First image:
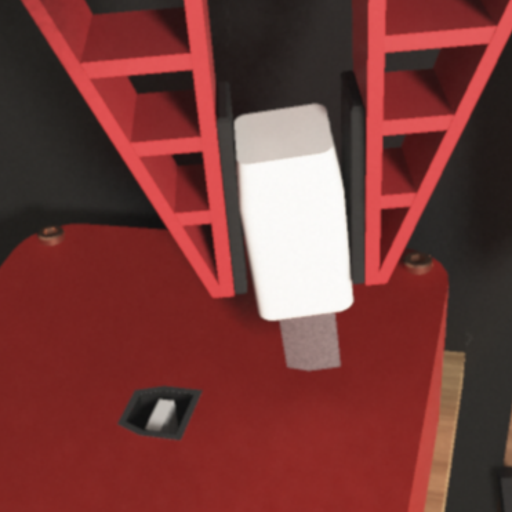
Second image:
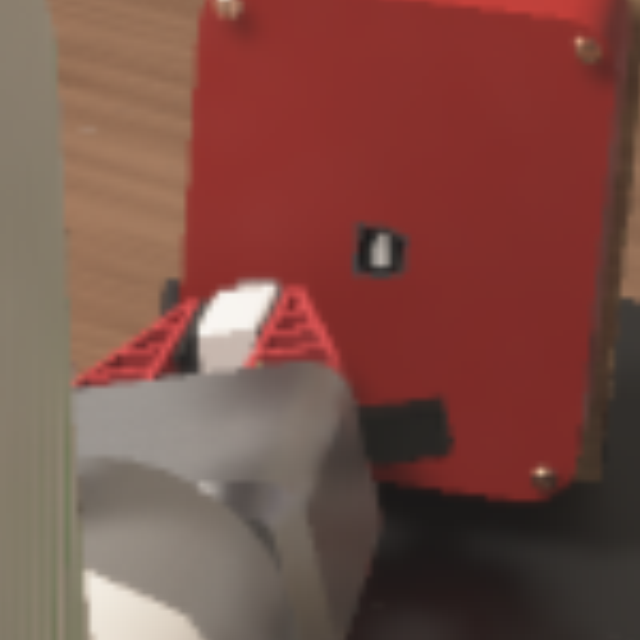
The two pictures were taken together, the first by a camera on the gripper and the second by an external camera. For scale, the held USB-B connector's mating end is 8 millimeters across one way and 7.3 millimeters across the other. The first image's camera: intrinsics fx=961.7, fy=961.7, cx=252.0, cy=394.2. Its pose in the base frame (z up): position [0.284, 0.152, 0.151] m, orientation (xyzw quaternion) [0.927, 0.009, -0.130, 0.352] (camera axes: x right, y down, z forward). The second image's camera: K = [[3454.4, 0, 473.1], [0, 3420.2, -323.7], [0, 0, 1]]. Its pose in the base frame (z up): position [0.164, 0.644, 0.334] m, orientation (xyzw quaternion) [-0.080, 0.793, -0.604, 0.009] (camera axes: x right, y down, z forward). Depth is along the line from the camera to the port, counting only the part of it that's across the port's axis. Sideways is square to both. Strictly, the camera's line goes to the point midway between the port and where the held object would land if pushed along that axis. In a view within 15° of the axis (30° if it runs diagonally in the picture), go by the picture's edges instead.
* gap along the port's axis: 5.8 mm
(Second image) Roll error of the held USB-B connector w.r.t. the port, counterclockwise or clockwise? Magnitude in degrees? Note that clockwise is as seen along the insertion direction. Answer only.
counterclockwise, 16°
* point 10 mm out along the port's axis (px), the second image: (371, 274)
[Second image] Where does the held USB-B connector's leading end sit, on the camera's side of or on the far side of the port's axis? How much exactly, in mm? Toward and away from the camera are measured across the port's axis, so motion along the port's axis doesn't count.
far side, 15.4 mm
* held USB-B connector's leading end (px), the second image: (262, 298)
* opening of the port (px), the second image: (380, 251)
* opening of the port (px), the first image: (158, 410)
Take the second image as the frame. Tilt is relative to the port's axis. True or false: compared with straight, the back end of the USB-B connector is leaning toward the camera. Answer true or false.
true
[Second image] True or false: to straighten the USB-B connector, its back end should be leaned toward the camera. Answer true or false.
false
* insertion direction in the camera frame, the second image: [0.14, -0.26, 0.96]
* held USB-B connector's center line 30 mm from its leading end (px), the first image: (287, 175)
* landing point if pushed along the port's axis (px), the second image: (268, 285)
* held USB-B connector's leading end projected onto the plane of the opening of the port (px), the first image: (313, 381)
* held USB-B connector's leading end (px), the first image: (311, 350)
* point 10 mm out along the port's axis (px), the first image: (148, 356)
